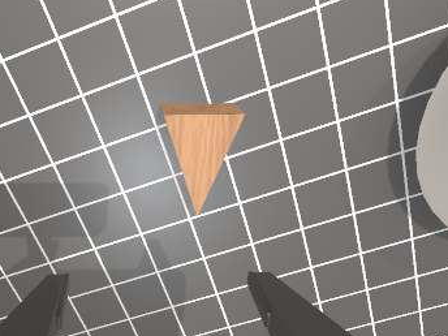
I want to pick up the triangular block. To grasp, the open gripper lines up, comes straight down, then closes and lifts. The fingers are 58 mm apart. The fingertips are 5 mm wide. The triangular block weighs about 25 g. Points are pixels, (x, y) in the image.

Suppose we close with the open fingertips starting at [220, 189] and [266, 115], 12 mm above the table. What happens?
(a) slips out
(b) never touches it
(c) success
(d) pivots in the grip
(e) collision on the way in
b
